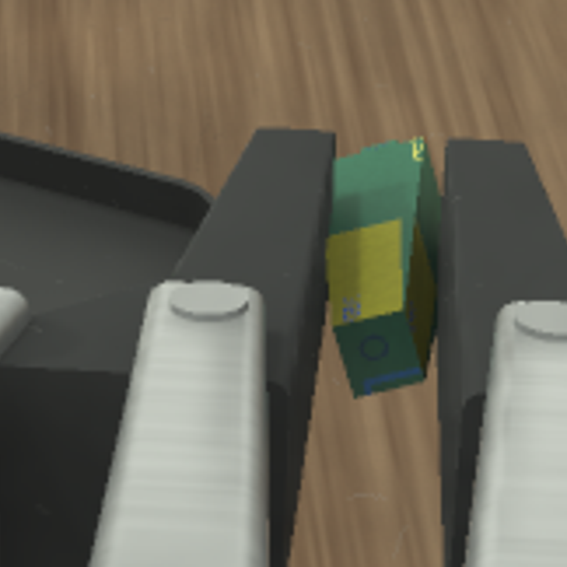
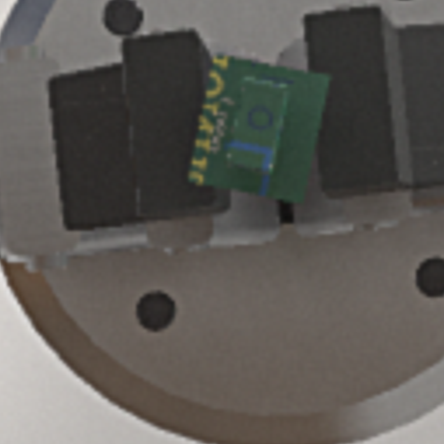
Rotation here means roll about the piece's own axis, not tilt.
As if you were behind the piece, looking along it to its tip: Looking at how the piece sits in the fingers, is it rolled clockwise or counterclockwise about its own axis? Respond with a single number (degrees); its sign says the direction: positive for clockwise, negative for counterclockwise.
-18
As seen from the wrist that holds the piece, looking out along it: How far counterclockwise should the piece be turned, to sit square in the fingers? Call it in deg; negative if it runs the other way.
-18
